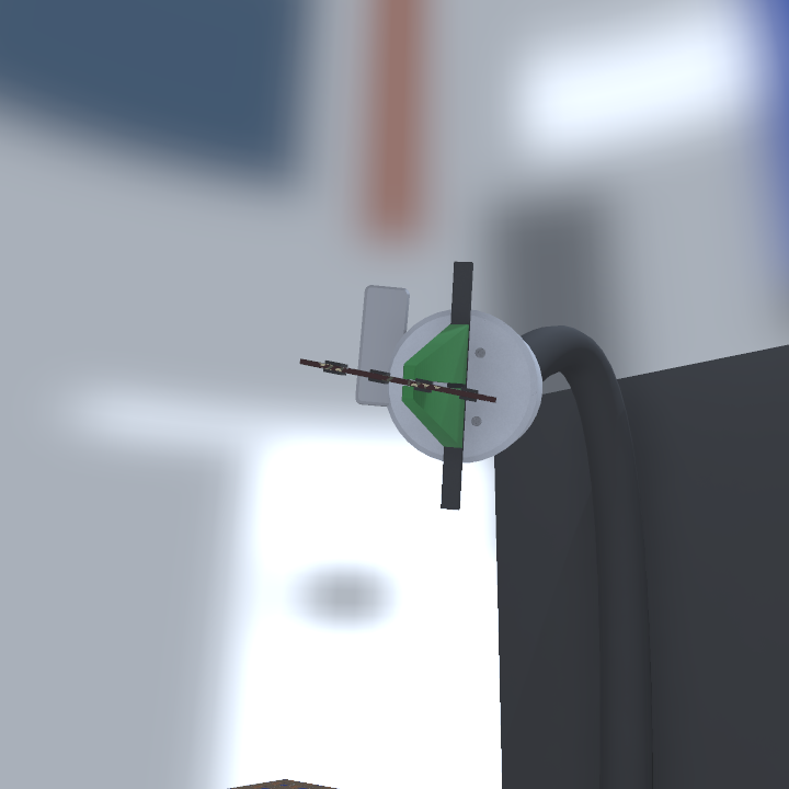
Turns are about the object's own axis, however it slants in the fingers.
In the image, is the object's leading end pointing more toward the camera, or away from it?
toward

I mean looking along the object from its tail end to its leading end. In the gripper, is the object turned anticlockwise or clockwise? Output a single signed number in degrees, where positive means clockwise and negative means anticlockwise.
-8

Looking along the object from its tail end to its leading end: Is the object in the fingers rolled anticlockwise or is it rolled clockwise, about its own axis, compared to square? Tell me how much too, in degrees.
8° anticlockwise
